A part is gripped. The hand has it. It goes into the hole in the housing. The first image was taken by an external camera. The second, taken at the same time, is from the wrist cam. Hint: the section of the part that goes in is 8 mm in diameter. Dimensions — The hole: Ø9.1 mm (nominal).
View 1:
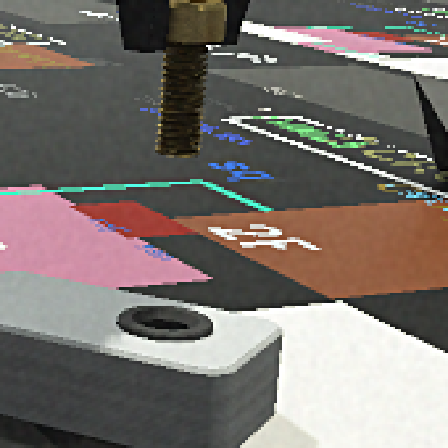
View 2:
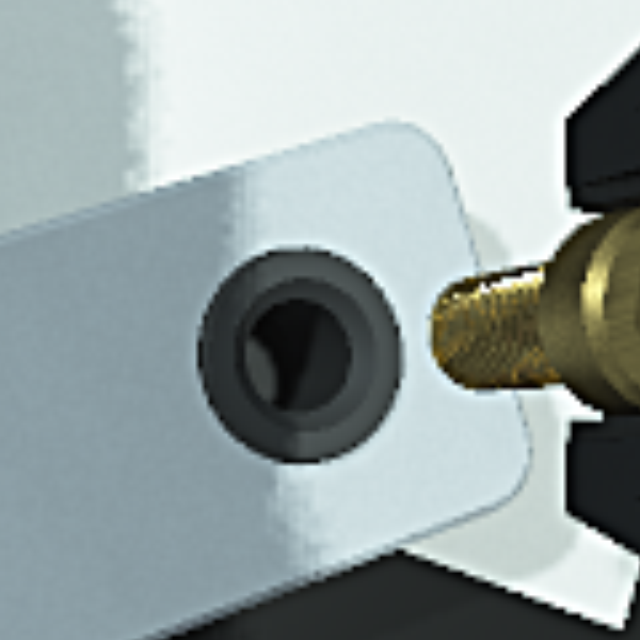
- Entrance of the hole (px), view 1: (165, 319)
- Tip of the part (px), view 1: (177, 153)
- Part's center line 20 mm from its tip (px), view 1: (187, 36)
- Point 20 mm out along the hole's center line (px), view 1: (173, 210)
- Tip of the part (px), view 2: (478, 334)
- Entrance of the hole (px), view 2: (306, 355)
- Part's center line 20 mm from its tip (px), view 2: (630, 315)
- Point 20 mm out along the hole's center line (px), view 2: (414, 342)
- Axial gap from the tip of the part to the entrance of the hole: 30.1 mm
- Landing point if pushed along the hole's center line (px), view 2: (306, 355)
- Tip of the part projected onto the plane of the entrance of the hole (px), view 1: (165, 319)
